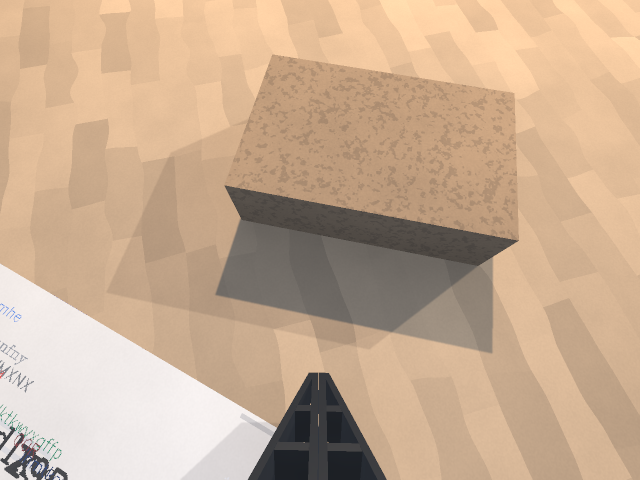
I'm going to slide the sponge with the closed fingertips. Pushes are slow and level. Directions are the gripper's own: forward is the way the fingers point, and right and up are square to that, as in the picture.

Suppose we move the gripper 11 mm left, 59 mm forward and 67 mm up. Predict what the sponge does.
It slides, and turns clockwise by about 25° (seen from above).

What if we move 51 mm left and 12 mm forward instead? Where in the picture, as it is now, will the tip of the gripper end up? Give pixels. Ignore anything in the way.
[179, 355]

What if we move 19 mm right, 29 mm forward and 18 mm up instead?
[366, 292]
